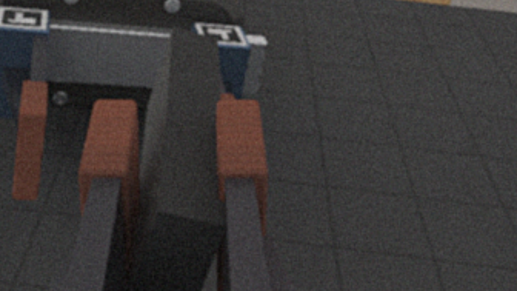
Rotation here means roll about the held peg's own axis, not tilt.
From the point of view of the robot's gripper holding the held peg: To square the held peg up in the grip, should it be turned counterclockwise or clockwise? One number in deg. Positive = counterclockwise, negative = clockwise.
+16.4

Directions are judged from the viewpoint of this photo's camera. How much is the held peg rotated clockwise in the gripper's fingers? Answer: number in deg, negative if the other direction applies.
+16.4
